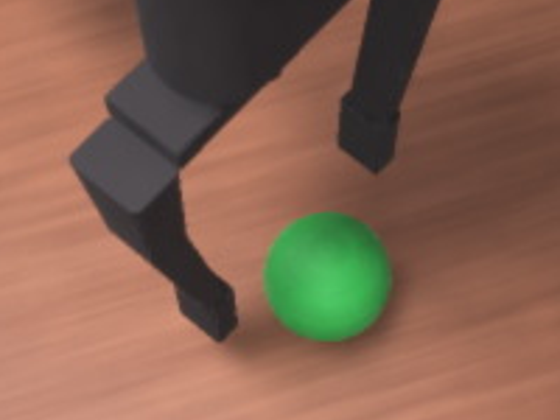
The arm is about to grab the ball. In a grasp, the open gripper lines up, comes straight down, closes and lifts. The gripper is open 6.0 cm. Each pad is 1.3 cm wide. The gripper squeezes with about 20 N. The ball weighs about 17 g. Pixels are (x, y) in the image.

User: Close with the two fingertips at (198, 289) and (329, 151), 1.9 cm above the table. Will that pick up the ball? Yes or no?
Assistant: No
